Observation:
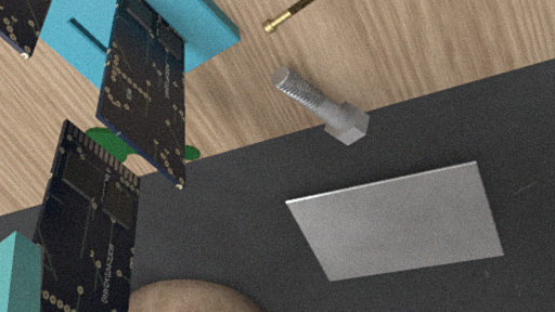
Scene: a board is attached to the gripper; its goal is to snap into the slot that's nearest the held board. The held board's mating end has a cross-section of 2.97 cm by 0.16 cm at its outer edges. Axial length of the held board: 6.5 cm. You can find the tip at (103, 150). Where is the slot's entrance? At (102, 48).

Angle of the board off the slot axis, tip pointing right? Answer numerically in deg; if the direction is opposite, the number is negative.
1
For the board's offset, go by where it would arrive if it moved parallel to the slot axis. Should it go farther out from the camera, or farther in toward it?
Farther in toward the camera, 3.1 mm.
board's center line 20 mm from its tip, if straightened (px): (93, 210)
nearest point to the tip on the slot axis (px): (84, 138)
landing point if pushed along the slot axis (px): (117, 58)
